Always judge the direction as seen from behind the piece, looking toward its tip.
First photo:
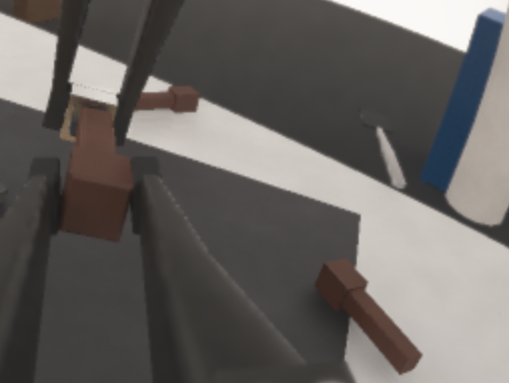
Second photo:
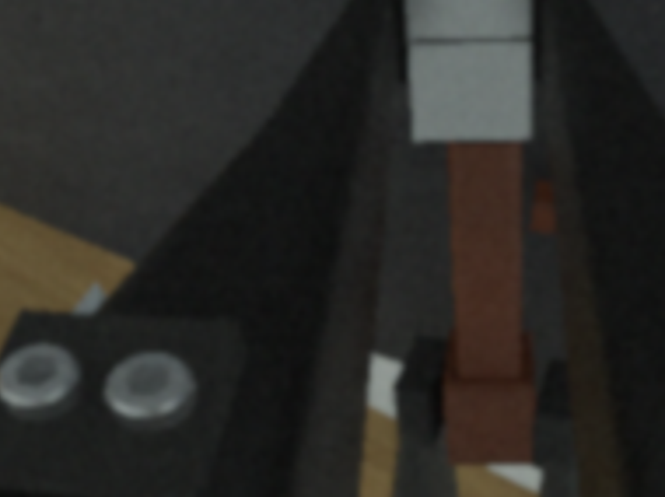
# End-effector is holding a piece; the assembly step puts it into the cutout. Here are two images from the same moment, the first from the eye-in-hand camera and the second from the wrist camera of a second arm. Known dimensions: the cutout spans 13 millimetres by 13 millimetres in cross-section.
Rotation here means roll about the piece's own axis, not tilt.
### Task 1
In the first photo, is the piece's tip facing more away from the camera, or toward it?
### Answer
Away

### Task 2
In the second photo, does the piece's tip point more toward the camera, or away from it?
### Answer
Toward

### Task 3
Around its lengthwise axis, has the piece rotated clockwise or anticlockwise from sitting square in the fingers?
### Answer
Clockwise
